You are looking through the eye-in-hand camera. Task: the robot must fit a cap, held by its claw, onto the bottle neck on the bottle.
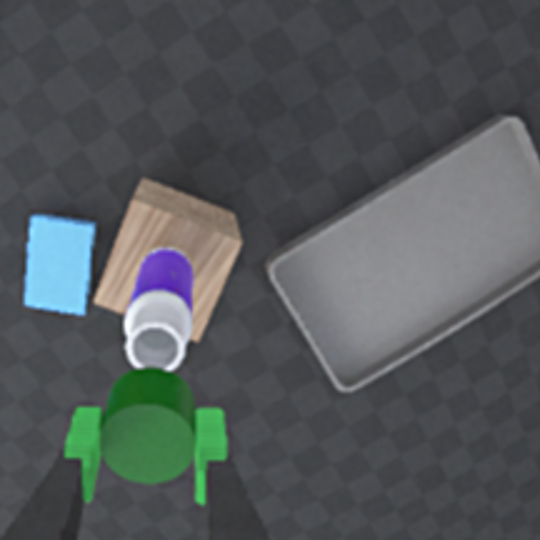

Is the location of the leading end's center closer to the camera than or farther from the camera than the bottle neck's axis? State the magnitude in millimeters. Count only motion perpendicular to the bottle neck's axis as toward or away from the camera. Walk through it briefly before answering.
Leading end at [151, 404], bottle neck at [155, 348]
Gap along the axis ≈ 48.2 mm
Pushed straight on, it lands at [160, 337]
Its miss has a component of 11.8 px closer to the camera
Scale that way ≈ 2.56 px/mm
Offset = 11.8 / 2.56 = 4.6 mm
Answer: Closer, 4.6 mm
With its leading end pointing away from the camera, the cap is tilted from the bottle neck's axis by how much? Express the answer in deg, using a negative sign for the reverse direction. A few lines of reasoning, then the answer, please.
If it were straight, the cap would be seen about 30° from end-on
It's seen about 30° from end-on
Its back end leans 30 - 30 = 0°
Answer: 0
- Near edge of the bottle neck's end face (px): [158, 323]
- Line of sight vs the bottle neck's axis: 25°
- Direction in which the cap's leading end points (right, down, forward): [0.01, -0.31, 0.95]
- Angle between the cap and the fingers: 0°
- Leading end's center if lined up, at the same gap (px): [145, 417]
